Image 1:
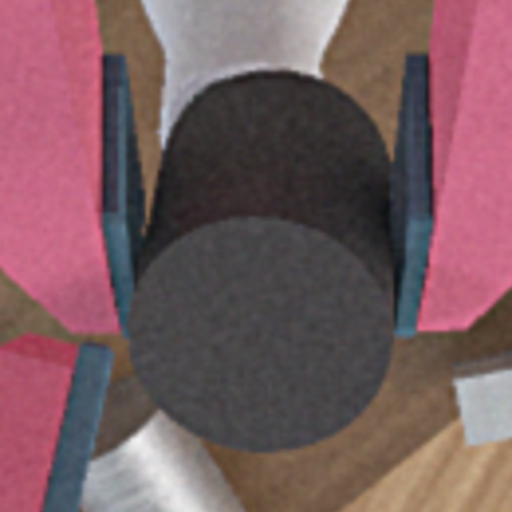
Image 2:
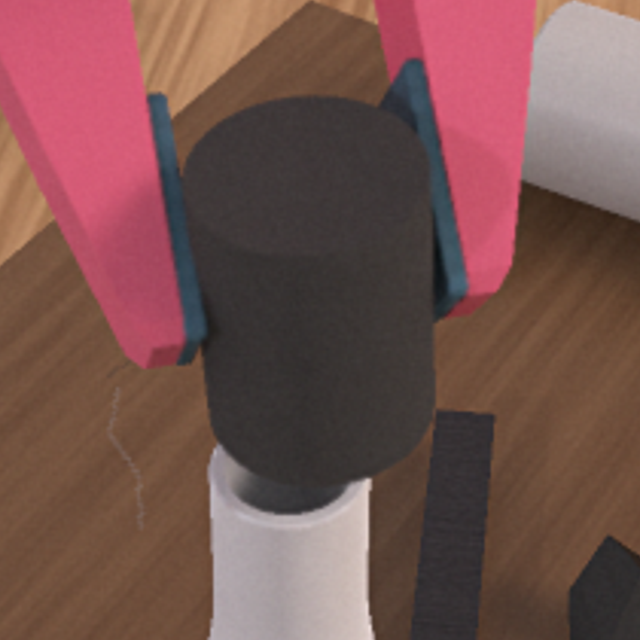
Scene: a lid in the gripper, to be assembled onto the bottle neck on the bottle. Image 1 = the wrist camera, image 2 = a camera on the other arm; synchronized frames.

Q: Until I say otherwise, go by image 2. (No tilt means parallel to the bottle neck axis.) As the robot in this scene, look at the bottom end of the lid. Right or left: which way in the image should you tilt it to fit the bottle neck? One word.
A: left

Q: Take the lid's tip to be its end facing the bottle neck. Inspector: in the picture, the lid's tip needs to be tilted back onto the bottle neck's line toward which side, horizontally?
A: Left

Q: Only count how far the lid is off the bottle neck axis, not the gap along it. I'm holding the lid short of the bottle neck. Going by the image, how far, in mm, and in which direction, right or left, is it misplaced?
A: 2 mm, right
